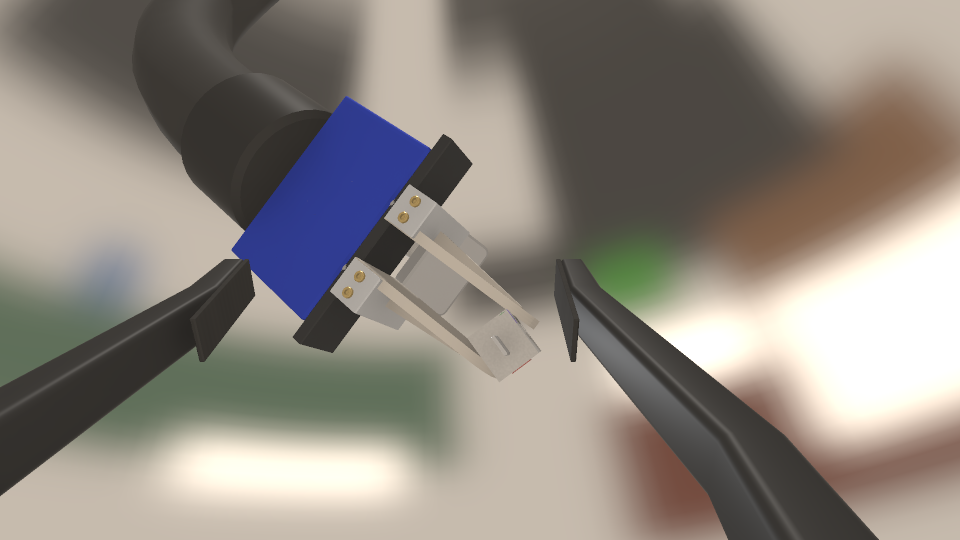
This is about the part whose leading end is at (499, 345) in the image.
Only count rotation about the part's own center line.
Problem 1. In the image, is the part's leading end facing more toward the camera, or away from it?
Toward

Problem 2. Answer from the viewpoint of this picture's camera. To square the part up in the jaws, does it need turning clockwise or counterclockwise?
Counterclockwise
